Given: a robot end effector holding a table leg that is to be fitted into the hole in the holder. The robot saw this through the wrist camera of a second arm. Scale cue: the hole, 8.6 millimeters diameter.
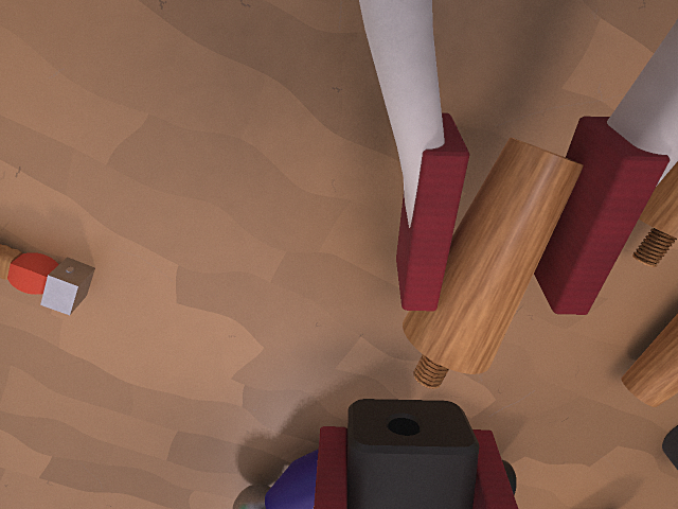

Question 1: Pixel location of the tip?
(426, 378)
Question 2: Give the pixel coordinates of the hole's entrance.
(404, 423)
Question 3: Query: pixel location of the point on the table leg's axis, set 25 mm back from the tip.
(466, 301)
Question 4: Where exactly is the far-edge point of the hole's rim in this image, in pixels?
(404, 415)
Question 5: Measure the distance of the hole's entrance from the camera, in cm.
12.3 cm
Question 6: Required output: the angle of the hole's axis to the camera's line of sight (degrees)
57
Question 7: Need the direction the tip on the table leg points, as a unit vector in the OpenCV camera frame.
[-0.32, 0.86, 0.40]
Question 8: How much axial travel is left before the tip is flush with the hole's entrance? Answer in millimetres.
13 mm
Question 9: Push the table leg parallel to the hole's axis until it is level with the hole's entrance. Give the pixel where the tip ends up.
(423, 422)
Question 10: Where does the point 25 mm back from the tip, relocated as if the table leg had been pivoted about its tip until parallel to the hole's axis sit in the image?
(433, 288)
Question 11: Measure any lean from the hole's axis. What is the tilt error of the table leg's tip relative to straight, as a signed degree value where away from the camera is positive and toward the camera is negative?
+9°
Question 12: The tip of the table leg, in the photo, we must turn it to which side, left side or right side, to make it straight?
right
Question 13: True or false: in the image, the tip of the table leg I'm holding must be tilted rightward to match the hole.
True
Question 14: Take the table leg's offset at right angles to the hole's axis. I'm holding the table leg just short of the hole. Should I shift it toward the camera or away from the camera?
I should shift it toward the camera.
